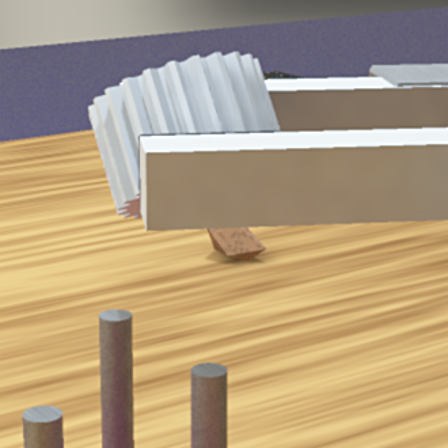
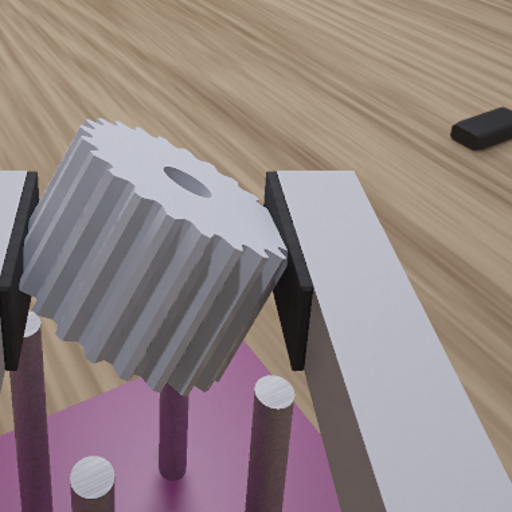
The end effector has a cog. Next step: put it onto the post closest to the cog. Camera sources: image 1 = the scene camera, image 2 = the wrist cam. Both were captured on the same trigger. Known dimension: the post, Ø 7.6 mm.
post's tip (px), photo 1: (209, 369)
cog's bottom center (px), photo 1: (204, 188)
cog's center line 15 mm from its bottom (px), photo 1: (182, 118)
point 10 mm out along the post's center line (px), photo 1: (209, 324)
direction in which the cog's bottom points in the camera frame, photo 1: [0.28, 0.94, -0.17]
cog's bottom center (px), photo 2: (119, 303)
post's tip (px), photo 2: (92, 476)
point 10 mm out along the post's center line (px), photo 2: (90, 434)
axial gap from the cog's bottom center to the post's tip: 37.0 mm
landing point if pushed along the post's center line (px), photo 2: (121, 473)
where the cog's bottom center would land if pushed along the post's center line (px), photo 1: (203, 360)
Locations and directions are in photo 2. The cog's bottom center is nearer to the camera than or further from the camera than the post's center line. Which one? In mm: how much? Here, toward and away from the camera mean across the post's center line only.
0.2 mm further
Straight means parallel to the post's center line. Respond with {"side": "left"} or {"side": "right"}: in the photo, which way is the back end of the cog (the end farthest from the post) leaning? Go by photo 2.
{"side": "right"}
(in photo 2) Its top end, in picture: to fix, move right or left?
left
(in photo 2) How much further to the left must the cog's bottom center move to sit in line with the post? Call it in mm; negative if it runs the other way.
4.9
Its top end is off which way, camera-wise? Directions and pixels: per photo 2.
Away from the camera.
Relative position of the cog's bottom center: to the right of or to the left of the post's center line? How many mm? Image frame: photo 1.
1.1 mm left
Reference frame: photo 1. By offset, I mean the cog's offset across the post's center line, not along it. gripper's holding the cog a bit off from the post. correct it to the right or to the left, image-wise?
to the right
